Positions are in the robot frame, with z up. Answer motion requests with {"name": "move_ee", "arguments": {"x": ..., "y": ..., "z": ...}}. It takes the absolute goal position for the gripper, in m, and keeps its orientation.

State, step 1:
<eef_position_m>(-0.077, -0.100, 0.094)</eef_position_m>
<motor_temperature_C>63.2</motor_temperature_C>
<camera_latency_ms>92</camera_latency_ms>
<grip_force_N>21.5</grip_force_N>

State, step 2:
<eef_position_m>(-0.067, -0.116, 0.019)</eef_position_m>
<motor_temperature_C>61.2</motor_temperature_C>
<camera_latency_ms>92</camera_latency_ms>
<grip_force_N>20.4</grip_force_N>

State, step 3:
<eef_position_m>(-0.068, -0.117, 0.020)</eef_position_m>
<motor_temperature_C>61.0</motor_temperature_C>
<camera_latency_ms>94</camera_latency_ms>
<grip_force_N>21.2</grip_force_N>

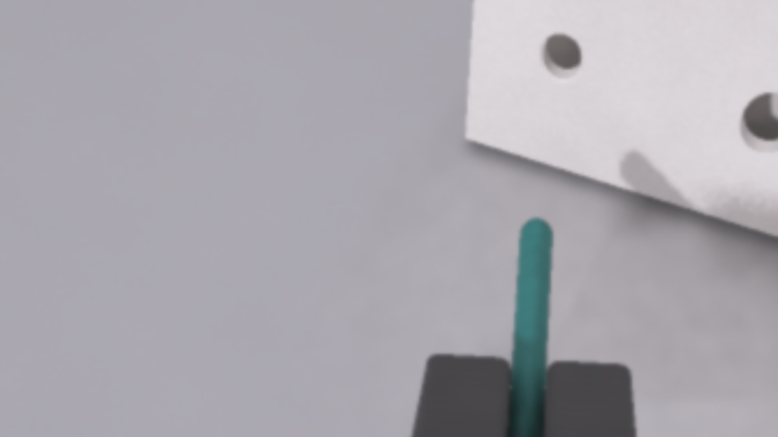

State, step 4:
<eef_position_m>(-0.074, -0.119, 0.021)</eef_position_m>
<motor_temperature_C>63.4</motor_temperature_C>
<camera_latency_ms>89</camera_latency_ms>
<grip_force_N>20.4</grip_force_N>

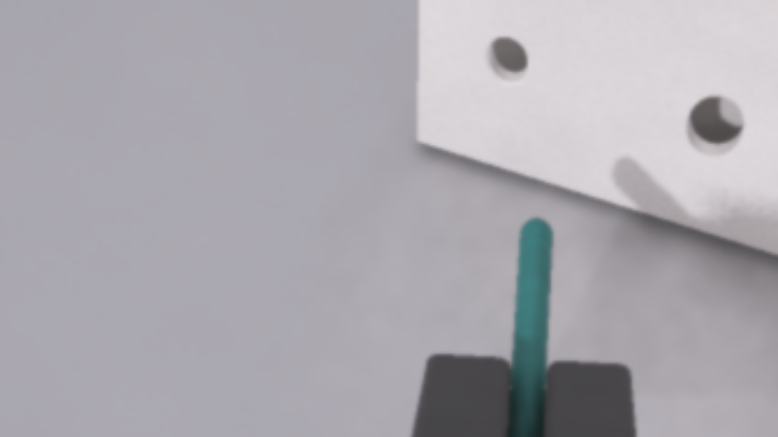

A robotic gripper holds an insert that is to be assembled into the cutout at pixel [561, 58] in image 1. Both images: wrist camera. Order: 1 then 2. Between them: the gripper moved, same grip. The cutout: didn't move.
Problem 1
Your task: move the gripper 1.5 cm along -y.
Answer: {"name": "move_ee", "arguments": {"x": -0.074, "y": -0.134, "z": 0.021}}
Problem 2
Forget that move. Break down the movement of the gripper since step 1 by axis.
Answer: (0.003, -0.019, -0.073)
